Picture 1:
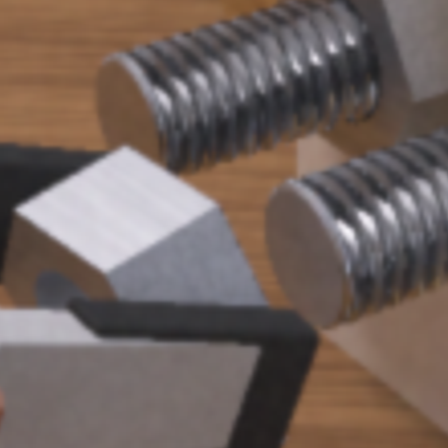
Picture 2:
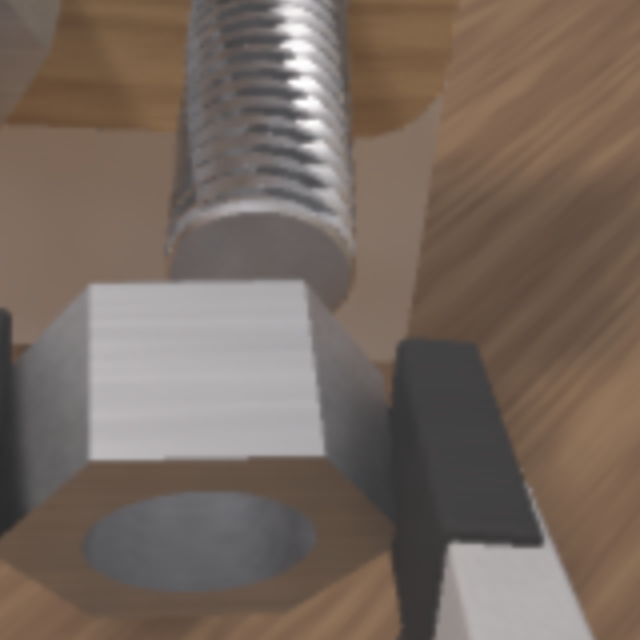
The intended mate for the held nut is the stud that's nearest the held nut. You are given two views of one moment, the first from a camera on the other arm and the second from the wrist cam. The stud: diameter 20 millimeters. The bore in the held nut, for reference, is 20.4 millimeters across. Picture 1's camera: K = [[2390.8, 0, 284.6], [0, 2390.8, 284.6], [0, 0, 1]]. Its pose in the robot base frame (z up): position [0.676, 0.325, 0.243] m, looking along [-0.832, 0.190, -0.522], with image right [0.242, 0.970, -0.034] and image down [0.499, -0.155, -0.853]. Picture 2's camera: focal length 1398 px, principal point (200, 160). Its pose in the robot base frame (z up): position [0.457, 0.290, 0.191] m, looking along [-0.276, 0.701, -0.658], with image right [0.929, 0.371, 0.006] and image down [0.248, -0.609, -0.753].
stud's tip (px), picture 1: (302, 258)
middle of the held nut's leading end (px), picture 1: (194, 276)
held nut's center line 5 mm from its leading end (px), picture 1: (162, 296)
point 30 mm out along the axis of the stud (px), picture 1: (91, 333)
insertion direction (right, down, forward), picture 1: [0.84, -0.31, 0.44]
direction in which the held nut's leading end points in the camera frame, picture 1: [0.76, -0.48, 0.43]
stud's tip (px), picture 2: (259, 276)
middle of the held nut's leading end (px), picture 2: (190, 376)
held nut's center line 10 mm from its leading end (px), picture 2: (195, 472)
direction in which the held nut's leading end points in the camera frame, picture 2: [-0.05, -0.77, 0.64]
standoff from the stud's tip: 12.1 mm
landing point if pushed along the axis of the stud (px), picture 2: (197, 284)
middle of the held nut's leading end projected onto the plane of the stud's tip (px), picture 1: (275, 247)

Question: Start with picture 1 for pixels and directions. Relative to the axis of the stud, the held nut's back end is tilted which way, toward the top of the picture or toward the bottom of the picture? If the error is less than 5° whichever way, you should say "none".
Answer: down

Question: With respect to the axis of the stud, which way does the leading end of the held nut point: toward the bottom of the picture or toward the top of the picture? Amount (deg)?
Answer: 11° up

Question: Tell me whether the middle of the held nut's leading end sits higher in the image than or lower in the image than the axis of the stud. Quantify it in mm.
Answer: 2.3 mm higher

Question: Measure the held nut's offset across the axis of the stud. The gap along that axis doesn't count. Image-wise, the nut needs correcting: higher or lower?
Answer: Lower

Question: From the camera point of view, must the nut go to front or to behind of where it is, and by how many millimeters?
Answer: To front, 6.0 mm

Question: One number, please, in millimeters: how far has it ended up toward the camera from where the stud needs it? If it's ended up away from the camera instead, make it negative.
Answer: -6.0 mm
